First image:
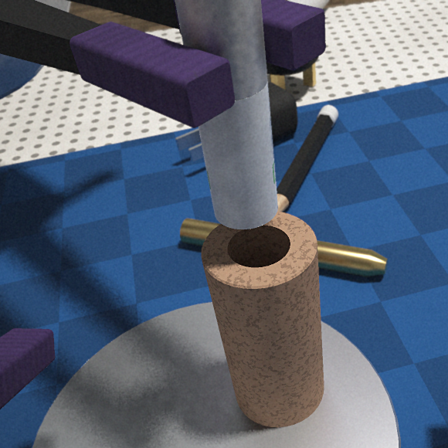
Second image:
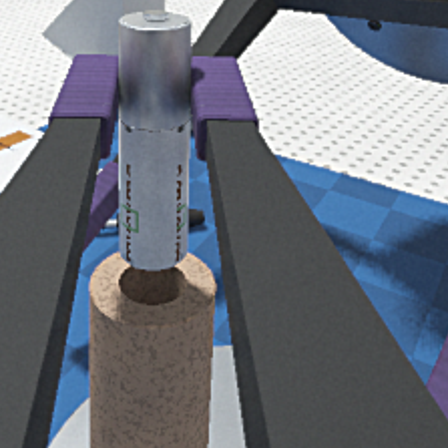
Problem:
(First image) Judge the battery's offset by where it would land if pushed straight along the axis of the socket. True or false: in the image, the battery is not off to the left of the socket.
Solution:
False

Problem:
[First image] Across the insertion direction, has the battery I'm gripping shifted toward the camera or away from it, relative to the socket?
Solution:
It has shifted away from the camera.
